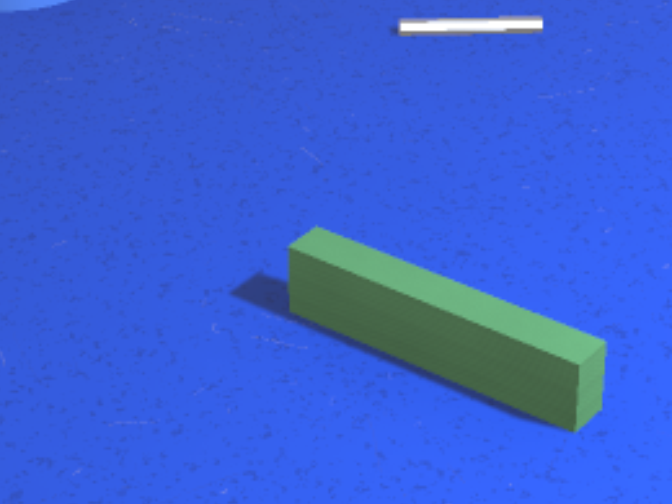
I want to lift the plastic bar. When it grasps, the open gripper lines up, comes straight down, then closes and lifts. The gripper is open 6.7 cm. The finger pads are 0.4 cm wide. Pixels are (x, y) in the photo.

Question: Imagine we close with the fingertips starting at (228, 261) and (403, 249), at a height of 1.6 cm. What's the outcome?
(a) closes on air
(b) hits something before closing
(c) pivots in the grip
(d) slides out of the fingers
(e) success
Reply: d
